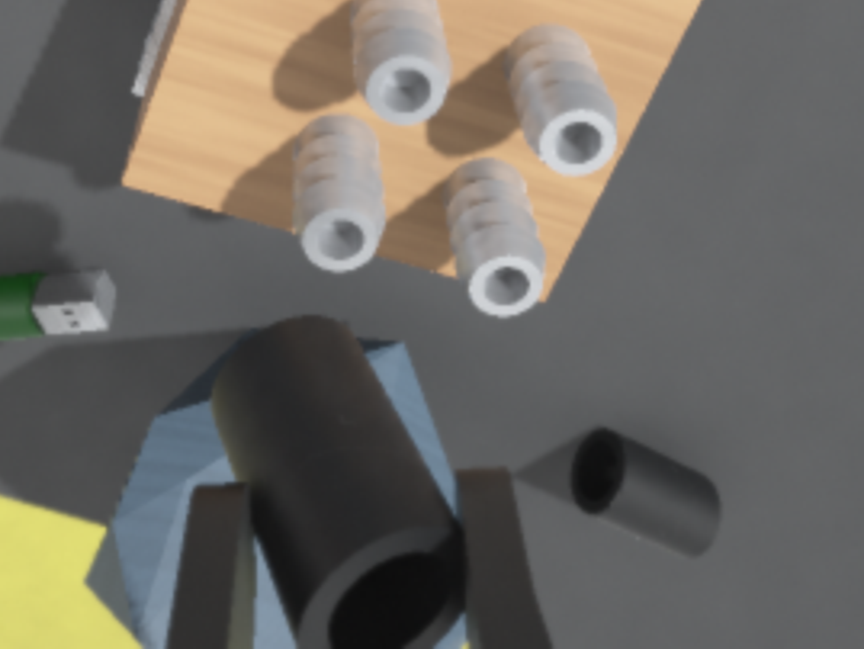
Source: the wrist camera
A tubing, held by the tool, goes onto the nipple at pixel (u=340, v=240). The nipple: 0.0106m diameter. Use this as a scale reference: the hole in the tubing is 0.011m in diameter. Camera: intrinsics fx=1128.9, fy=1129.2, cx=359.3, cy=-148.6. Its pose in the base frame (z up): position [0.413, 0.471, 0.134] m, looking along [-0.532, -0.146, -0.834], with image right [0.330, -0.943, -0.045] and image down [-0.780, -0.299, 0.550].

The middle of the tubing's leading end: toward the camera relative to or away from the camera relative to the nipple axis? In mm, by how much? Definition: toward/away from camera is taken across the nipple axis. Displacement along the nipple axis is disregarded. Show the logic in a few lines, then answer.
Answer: Leading end at (286, 380), nipple at (340, 240)
Gap along the axis ≈ 13.0 mm
Pushed straight on, it lands at (288, 289)
Its miss has a component of 48.0 px away from the camera
Scale that way ≈ 7.45 px/mm
Offset = 48.0 / 7.45 = 6.4 mm
So: away, 6.4 mm

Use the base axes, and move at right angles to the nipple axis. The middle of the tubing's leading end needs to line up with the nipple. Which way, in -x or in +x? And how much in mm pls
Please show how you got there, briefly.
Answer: Move right ≈ 5.7 mm, along [0.31, -0.95, -0.09]
Move away from the camera ≈ -6.4 mm, along [-0.91, -0.33, 0.24]
x: 5.7 × 0.31 + -6.4 × -0.91 = 7.6 mm
So: +x, 7.6 mm

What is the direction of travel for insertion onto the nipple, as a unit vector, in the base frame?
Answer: [-0.25, 0.01, -0.97]

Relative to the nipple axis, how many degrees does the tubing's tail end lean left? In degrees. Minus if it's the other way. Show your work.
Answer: Leading end at (286, 380)
20 mm back along its center line: (364, 550)
If it were straight, that would be at (283, 566)
The difference has a component of 81.8 px right
At about 11.93 px/mm, that's 81.8 / 11.93 = 6.9 mm
Its tail end leans asin(6.9 / 20) = 20° that way, so its leading end points left
So: -20

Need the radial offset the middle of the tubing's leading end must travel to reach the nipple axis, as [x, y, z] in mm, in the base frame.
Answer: [7.7, -3.3, -2.0]

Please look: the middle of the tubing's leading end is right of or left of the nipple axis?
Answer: left

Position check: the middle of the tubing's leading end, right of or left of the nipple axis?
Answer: left
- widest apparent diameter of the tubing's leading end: 165 px
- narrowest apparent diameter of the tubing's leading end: 114 px
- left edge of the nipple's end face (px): (302, 241)
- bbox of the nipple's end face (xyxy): [302, 208, 378, 270]
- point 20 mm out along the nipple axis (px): (346, 382)
